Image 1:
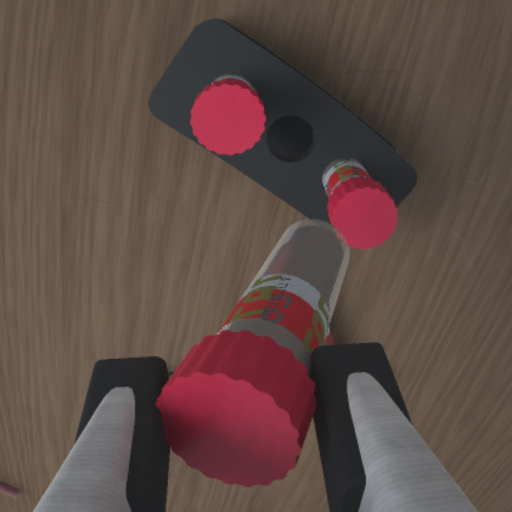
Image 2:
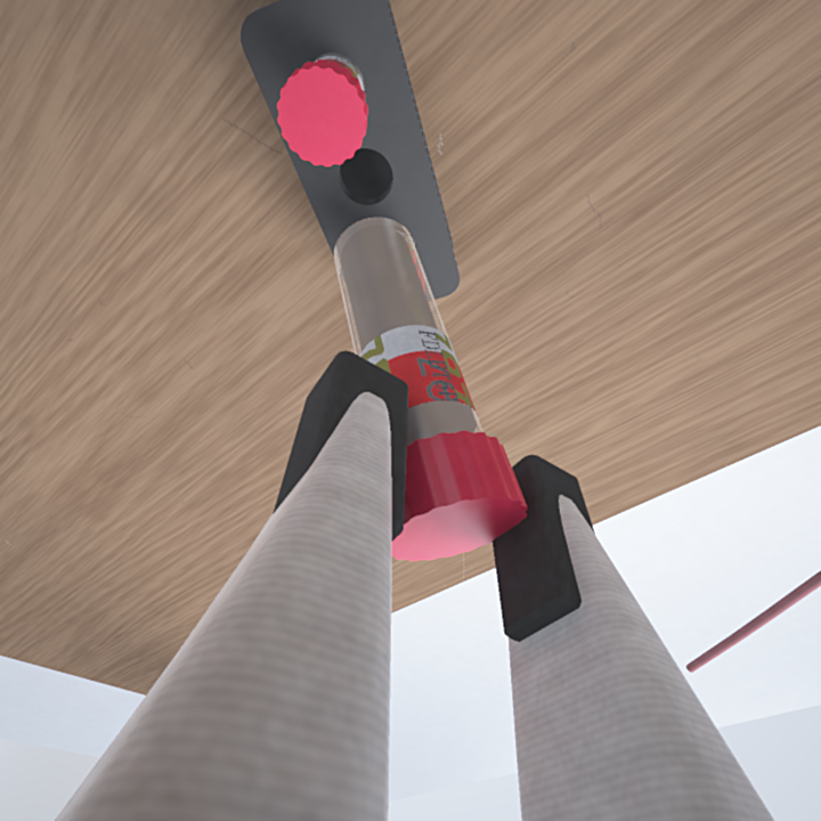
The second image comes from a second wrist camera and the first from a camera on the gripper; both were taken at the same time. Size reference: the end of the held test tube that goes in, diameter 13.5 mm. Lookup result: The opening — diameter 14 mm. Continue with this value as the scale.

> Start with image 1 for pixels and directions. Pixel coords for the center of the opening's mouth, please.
[291, 139]
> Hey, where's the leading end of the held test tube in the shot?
[315, 250]
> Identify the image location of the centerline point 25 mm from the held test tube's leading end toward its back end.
[284, 315]
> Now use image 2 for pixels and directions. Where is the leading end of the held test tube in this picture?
[373, 249]
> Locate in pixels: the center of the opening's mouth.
[366, 177]
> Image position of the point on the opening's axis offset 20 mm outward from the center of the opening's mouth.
[362, 206]
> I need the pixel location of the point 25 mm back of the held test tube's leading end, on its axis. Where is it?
[405, 360]
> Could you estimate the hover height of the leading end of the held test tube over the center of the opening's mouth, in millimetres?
55.5
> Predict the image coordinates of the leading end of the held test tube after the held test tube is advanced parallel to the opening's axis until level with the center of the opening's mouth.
[379, 153]
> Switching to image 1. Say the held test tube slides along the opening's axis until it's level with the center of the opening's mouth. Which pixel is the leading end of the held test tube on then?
[292, 162]
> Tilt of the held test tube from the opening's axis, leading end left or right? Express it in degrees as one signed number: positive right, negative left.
15
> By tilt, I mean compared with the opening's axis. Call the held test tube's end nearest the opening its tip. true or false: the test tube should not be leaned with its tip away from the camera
true
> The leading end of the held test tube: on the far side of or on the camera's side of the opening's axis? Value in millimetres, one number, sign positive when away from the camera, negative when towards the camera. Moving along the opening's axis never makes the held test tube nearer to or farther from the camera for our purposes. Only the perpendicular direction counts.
6.8
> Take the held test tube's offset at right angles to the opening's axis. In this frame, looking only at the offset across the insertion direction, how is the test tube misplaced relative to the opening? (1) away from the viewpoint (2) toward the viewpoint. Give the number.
1
